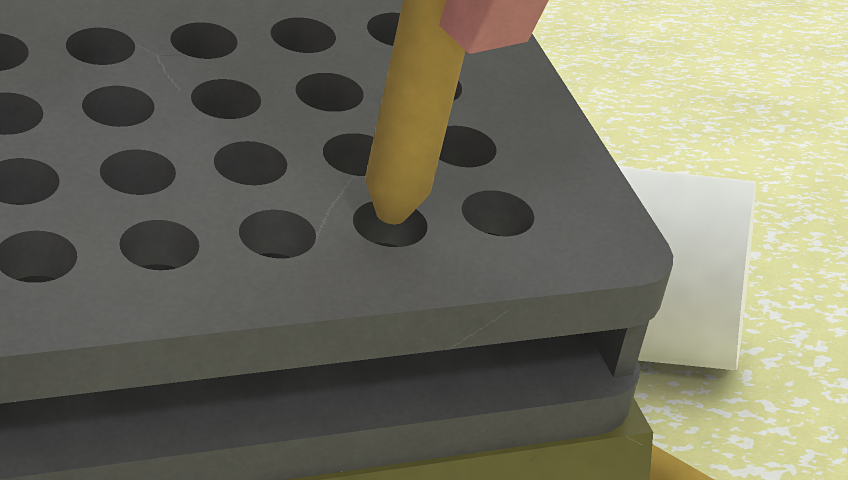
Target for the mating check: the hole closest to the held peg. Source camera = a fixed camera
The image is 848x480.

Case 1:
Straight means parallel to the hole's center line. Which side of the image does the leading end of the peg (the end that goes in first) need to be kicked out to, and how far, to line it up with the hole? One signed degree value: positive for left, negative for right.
-3°
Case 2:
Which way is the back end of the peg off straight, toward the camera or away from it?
Away from the camera, by 3°.
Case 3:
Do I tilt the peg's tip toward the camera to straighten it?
No.
